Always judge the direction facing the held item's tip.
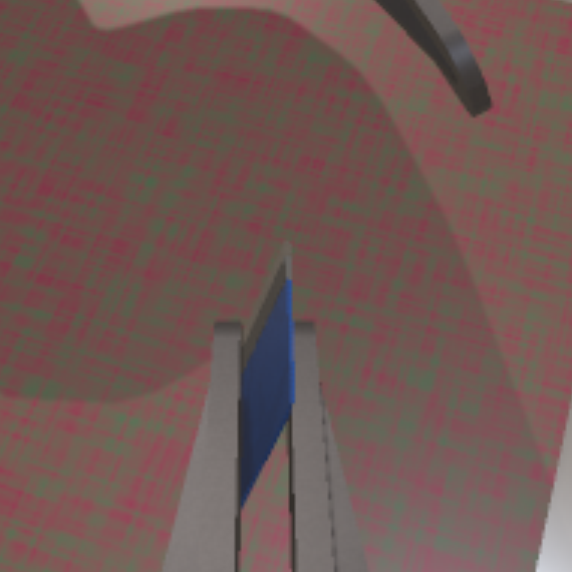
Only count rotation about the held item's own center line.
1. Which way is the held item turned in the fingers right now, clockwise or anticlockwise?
Anticlockwise
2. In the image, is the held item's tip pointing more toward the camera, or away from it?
Away
